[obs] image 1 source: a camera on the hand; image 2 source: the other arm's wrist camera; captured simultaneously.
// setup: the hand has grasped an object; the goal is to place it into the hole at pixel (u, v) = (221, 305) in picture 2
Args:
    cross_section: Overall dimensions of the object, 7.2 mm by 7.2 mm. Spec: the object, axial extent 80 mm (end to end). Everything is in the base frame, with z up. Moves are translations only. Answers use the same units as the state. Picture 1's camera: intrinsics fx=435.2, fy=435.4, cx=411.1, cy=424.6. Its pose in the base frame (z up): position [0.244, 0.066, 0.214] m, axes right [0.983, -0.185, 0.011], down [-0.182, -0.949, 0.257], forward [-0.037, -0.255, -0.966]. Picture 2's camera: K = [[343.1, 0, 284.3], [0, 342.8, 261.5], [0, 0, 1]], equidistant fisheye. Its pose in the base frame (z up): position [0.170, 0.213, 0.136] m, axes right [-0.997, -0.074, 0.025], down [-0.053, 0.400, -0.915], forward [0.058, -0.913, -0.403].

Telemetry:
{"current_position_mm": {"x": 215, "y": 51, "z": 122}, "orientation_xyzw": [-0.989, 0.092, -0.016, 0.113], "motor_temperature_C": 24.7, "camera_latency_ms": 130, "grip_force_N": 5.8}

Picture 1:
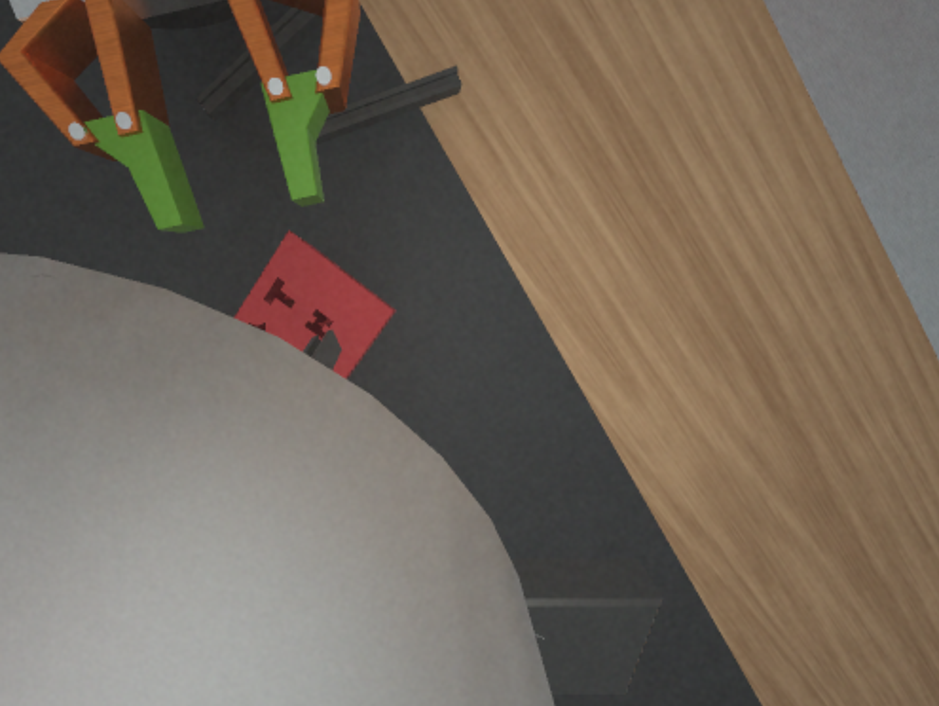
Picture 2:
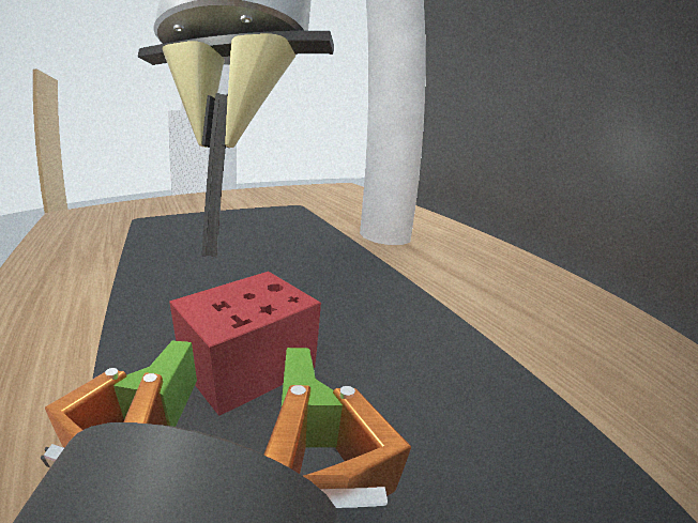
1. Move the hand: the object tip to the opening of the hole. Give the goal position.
{"x": 209, "y": 58, "z": 97}

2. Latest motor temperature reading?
24.7 C
